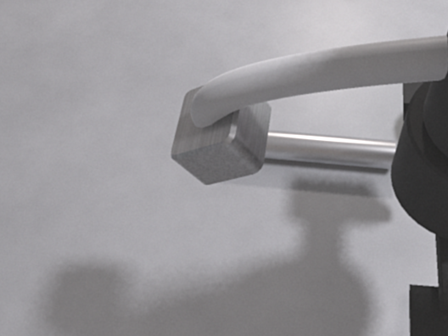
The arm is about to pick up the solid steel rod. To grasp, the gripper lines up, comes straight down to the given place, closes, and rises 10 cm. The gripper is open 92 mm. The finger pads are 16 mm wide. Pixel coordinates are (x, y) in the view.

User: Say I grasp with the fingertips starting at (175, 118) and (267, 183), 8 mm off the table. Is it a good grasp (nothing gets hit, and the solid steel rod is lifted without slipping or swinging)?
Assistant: No.
